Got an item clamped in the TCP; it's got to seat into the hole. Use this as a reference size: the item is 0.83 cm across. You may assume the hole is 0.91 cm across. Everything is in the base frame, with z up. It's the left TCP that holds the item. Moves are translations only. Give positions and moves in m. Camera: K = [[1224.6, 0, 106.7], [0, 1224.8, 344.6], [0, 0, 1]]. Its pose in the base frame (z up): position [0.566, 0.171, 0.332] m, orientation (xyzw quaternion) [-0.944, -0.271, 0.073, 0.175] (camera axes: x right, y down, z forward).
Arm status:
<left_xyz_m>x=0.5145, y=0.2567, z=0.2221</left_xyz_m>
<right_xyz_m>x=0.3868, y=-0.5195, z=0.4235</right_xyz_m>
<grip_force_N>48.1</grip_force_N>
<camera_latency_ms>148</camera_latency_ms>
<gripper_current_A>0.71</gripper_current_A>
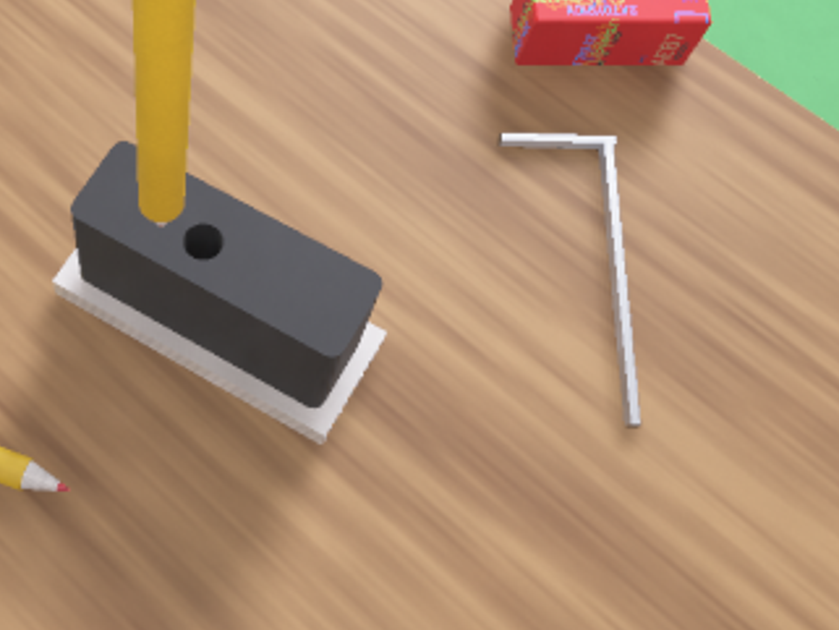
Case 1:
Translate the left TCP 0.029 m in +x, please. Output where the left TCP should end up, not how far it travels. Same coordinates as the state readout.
x=0.5435, y=0.2567, z=0.2221
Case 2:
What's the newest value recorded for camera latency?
148 ms
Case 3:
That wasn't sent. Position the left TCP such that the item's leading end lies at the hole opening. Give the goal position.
x=0.5136, y=0.2760, z=0.1812
